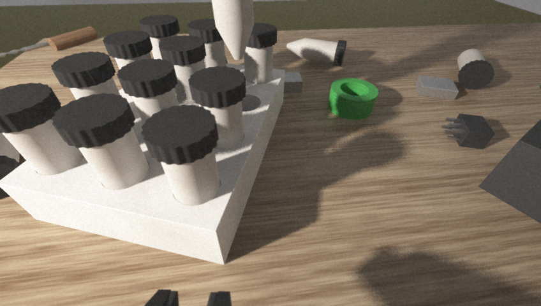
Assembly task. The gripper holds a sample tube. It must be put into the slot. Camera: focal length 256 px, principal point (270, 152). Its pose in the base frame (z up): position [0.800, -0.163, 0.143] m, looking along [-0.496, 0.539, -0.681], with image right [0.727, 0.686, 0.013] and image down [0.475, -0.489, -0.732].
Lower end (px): (238, 58)
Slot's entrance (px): (244, 102)
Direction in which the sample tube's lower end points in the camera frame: [0.01, 0.71, 0.70]

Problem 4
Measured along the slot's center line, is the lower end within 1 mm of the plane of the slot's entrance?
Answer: No
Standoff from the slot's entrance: 33.1 mm
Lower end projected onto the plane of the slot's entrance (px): (241, 98)

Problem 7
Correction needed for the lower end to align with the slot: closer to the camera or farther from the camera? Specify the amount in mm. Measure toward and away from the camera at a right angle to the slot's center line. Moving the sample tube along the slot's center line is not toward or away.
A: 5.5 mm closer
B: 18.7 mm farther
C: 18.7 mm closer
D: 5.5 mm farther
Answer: A

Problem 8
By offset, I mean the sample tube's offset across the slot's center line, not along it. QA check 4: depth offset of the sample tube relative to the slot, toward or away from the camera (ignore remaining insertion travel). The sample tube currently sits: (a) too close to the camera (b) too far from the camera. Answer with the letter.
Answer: b

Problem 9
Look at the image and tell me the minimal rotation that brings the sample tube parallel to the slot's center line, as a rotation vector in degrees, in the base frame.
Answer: [-2, 0, 0]

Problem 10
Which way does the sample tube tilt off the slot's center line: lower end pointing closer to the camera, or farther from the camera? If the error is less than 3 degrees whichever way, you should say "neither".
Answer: neither

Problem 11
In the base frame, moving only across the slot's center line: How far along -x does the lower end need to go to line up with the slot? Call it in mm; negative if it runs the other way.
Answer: -5.8

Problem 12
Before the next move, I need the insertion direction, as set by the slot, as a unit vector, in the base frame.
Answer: [0.00, 0.00, -1.00]

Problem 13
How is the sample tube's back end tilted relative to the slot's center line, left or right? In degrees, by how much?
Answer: Left, 2 degrees

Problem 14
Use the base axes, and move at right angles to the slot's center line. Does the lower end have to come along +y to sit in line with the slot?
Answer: No
